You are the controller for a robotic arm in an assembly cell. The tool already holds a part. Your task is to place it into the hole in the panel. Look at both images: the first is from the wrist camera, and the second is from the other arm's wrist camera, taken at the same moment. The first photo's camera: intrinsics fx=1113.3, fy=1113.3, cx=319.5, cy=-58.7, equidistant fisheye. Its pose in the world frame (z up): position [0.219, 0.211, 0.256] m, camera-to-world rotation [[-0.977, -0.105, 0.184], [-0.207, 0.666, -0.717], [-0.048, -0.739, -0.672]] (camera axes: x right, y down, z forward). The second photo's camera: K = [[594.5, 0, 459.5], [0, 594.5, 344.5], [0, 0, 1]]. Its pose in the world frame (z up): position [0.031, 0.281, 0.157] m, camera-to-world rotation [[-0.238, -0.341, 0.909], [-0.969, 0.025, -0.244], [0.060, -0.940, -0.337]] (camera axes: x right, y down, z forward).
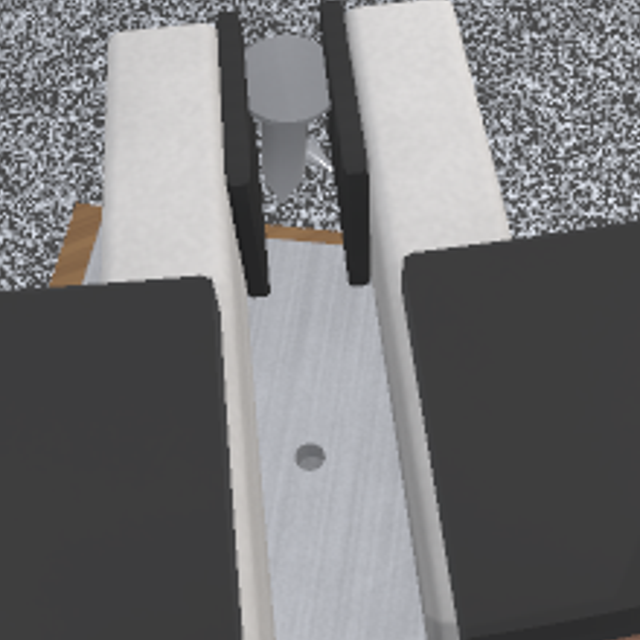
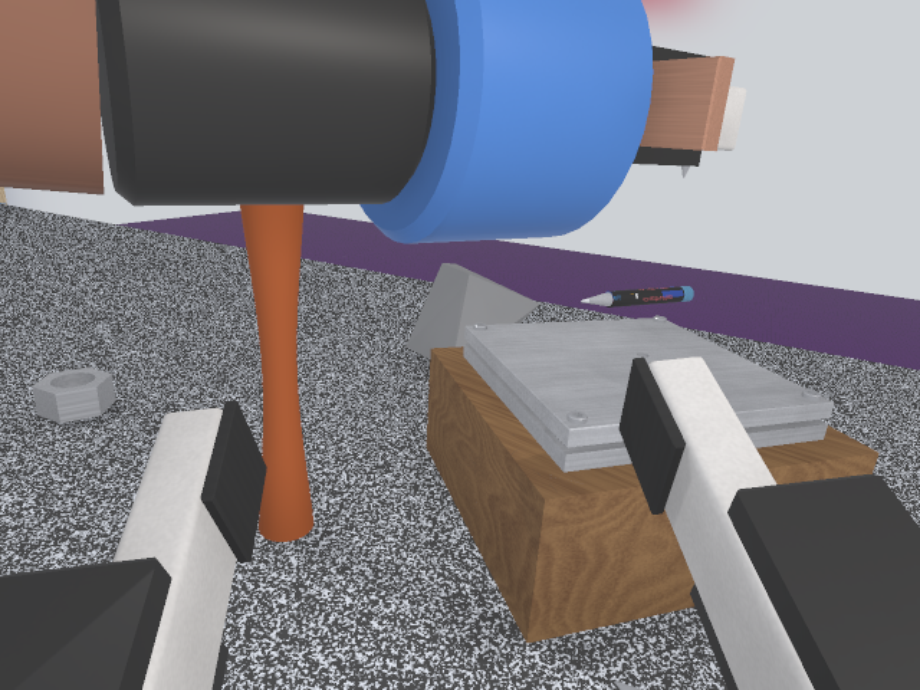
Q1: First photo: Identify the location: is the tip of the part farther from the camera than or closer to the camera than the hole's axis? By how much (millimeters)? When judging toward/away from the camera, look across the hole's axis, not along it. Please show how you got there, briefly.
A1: The first photo: tip at (282,201), hole at (310,457)
The second photo: tip at (683,177), hole at (642,355)
Let g be the gap along the axis, d the offset away from the first photo's camera, and s the offset to the right in the first photo
s ≈ 1.3 mm
In the first photo it looks 30.9 mm out along the axis: 0.37 g + 0.93 d - 0.01 s = 30.9
In the second photo it looks 71.0 mm out along the axis: 0.95 g + 0.25 d - 0.19 s = 71.0
Solving: g = 74.0 mm, d = 3.8 mm
So: Farther, 3.8 mm

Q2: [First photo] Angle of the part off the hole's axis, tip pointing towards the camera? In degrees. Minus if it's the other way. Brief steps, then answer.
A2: Tip at (282,201)
20 mm back along its center line: (285,112)
If it were straight, that would be at (268,95)
The difference has a component of 17.7 px closer to the camera
At about 7.23 px/mm, that's 17.7 / 7.23 = 2.4 mm
Its rear end leans asin(2.4 / 20) = 7° that way, so its tip points farther from the camera
So: -7

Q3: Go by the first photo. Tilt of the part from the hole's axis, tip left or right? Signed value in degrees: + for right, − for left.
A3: -4
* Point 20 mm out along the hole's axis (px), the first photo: (303,412)
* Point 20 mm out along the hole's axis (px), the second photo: (650,310)
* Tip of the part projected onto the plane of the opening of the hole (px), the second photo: (651,354)
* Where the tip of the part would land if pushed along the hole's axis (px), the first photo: (314,434)
